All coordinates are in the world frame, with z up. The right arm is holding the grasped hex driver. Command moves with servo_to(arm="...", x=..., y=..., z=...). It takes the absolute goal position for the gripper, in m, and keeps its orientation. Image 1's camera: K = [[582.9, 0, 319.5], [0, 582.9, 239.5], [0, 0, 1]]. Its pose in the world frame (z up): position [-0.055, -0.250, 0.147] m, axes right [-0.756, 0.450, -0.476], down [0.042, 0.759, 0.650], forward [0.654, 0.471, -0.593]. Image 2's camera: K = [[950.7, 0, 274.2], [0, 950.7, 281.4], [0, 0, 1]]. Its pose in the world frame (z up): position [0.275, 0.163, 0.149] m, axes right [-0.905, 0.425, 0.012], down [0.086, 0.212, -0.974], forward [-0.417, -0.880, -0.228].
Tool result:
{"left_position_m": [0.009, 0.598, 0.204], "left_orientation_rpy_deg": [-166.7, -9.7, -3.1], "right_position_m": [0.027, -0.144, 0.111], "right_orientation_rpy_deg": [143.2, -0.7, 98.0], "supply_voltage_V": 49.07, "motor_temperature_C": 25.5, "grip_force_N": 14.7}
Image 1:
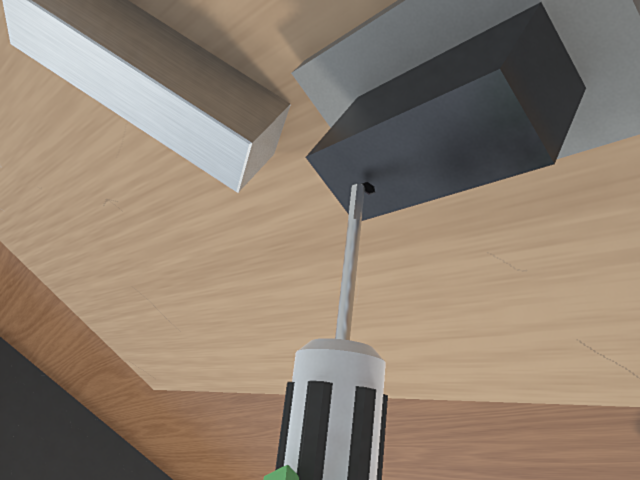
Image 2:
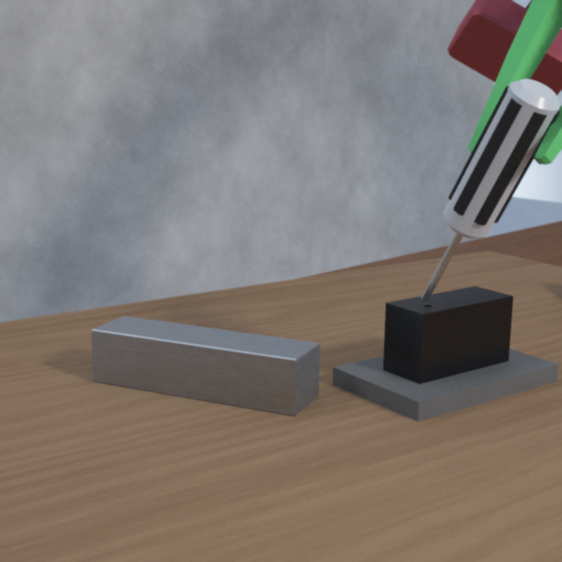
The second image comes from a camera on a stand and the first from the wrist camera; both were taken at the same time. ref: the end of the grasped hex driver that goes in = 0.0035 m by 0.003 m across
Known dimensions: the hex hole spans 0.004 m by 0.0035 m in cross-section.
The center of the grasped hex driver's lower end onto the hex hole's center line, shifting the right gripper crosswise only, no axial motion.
servo_to(arm="right", x=0.027, y=-0.141, z=0.111)
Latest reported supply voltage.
49.07 V
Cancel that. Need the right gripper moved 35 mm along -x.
servo_to(arm="right", x=-0.008, y=-0.144, z=0.111)
